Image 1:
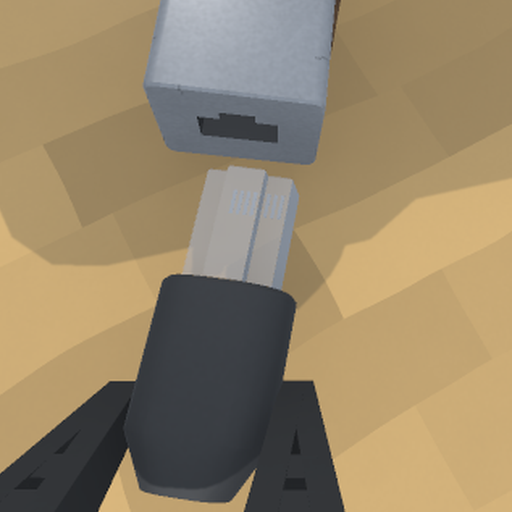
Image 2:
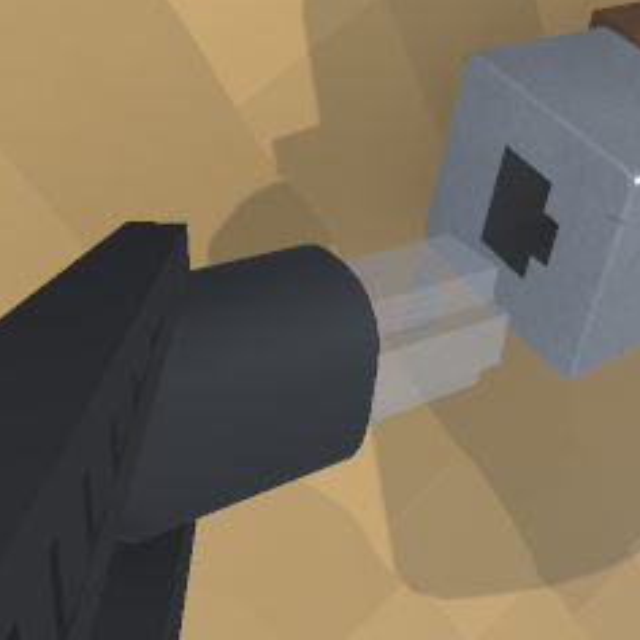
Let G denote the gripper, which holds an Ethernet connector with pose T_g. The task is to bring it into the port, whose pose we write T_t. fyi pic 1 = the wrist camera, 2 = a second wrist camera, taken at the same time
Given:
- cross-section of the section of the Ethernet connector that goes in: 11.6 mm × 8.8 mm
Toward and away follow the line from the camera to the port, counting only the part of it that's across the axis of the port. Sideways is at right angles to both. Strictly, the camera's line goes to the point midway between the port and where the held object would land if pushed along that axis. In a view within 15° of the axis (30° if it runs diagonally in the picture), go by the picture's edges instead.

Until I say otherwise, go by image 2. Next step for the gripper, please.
Swing the Ethernet connector's rear end 3 deg down in the image and 4 deg away from the camera, pivoting on its tip. Turn it 10 deg clockwise, as seen from its rear end. Move the Ethernet connector 7 mm up in the image and 1 mm away from the camera. Then guide it straight in.
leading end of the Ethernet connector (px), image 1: (255, 181)
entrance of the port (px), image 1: (238, 130)
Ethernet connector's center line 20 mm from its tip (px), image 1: (223, 327)
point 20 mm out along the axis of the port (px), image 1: (220, 260)
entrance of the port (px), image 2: (514, 212)
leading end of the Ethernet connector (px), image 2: (465, 307)
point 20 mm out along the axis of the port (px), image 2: (345, 268)
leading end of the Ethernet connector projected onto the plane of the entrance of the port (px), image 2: (542, 276)
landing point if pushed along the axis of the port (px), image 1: (263, 118)
